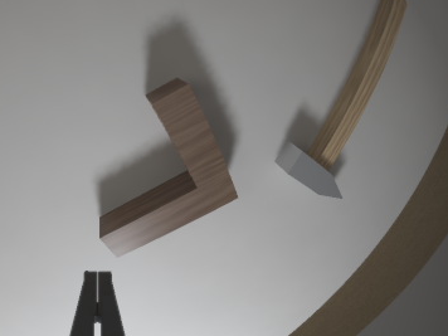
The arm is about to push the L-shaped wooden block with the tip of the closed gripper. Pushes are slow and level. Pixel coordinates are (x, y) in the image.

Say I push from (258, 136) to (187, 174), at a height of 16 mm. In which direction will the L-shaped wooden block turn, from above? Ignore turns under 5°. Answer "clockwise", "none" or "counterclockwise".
none
